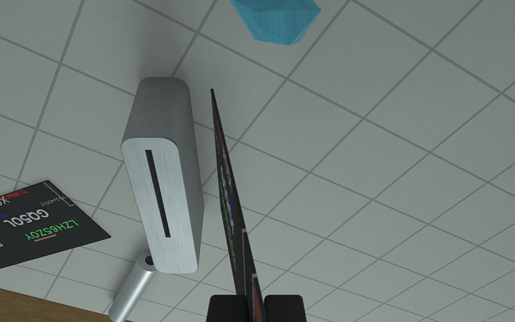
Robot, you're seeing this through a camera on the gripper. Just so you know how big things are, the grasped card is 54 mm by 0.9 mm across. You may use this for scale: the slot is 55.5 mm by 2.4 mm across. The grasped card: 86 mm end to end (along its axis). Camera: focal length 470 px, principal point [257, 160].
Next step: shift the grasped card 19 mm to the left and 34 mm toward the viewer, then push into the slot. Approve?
No. That move goes the wrong way. Tilt the grasped card's tail end 9° to the left and 9° away from the viewer, pivoting on its leading end. Shift the grasped card 19 mm to the left and 34 mm away from the viewer. Then slide it straight in.
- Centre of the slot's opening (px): [159, 198]
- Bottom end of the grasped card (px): [217, 154]
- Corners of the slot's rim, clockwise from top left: [144, 149], [151, 149], [170, 237], [165, 237]
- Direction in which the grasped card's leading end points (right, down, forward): [-0.19, -0.60, 0.78]
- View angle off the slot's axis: 51°
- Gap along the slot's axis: 5 mm
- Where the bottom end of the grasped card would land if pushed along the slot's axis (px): [217, 145]
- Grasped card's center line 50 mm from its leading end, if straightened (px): [206, 276]
